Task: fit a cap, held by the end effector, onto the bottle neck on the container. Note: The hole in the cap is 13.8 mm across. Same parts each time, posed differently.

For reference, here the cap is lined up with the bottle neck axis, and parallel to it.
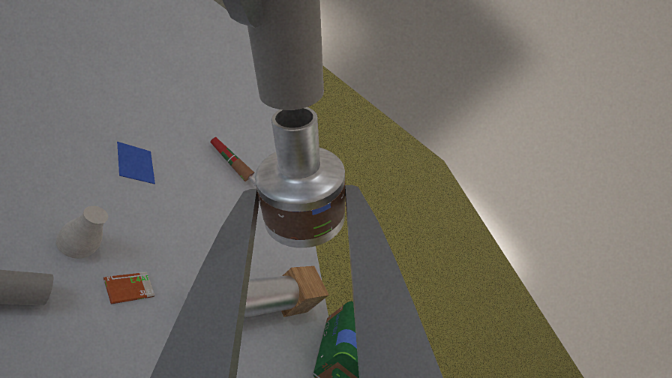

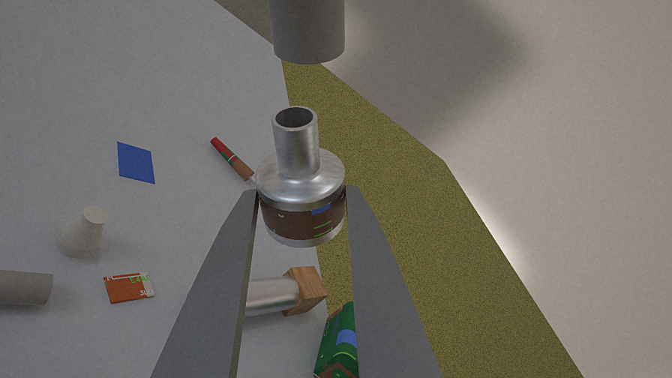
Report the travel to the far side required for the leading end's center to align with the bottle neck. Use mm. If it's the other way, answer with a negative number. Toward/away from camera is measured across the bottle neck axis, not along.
2
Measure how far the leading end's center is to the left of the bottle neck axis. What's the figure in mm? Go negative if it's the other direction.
-5
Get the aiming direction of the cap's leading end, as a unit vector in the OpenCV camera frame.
[0.02, 0.73, 0.68]

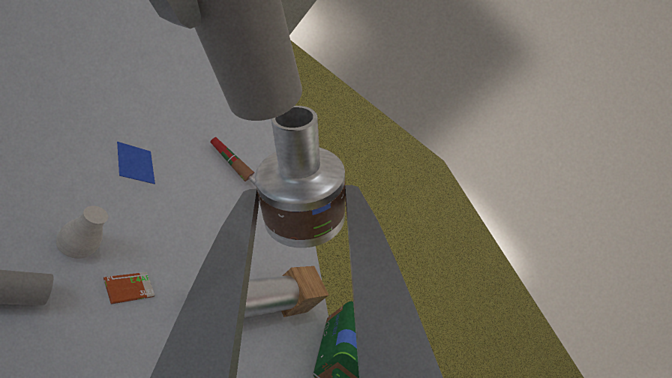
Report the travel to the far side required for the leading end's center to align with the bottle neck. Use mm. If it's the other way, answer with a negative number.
12
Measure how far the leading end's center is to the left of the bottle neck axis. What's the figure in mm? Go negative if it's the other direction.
6
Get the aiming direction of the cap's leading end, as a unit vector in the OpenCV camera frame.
[0.13, 0.62, 0.78]

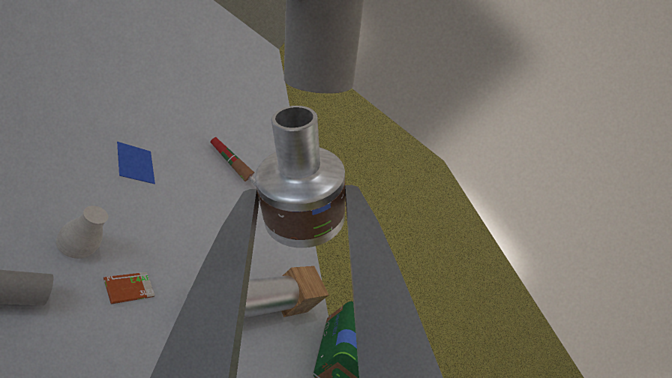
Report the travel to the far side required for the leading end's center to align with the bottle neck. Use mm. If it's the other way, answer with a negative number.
6
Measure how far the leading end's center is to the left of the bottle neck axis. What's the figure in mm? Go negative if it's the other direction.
-7
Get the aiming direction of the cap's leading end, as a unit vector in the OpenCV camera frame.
[-0.10, 0.85, 0.52]

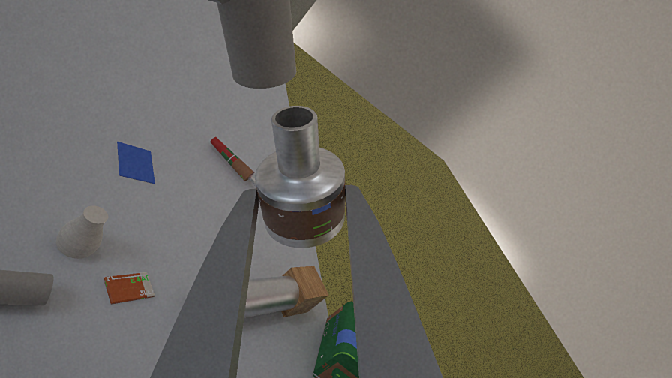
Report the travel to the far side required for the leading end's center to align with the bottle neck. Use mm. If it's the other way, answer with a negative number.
-6
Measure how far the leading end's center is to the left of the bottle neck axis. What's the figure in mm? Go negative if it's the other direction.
6
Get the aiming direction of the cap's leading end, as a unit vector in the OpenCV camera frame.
[0.02, 0.73, 0.68]

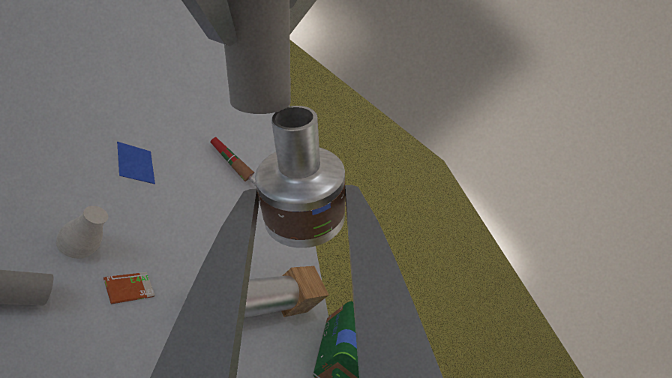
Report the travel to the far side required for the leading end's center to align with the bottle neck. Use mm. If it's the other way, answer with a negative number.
-7
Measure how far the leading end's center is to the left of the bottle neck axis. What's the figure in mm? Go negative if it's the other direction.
8
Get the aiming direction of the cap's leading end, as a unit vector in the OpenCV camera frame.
[-0.06, 0.82, 0.57]

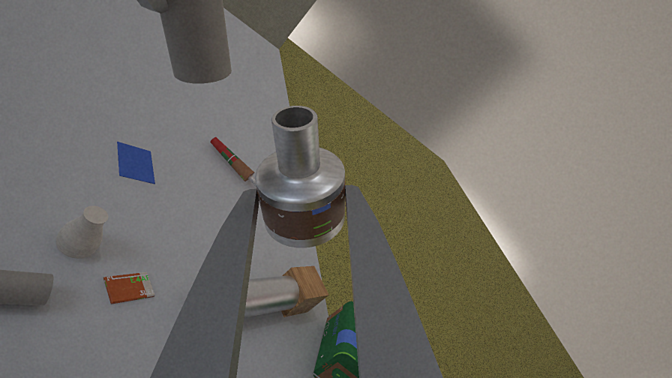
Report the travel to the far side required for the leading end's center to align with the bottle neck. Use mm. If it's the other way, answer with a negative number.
-25
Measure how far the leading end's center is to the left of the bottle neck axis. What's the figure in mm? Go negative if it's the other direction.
23
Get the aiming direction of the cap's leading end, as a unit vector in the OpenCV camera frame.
[-0.04, 0.79, 0.62]

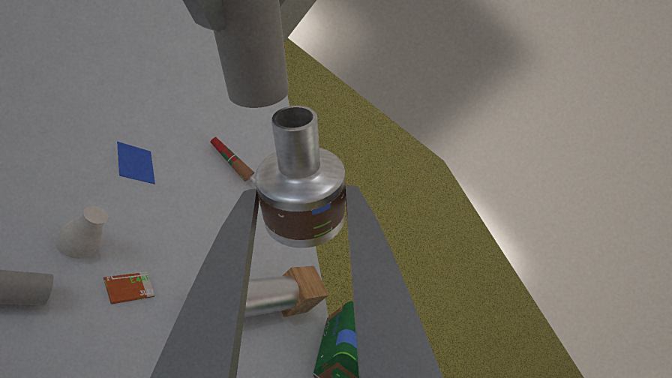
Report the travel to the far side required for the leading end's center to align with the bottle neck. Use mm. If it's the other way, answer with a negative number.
-8
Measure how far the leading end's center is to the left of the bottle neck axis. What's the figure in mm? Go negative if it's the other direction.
9
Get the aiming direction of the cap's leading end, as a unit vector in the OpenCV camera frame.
[0.02, 0.73, 0.68]
